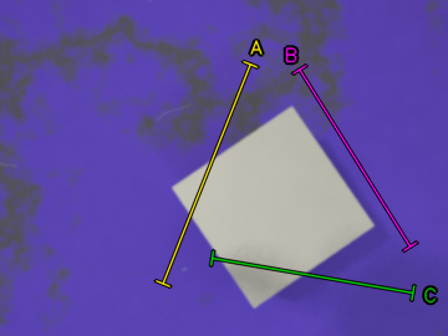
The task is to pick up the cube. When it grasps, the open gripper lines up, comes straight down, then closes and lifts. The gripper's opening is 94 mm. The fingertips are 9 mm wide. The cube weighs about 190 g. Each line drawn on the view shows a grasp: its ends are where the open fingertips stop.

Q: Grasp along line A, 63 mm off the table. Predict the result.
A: The fingers miss it, and close on air.
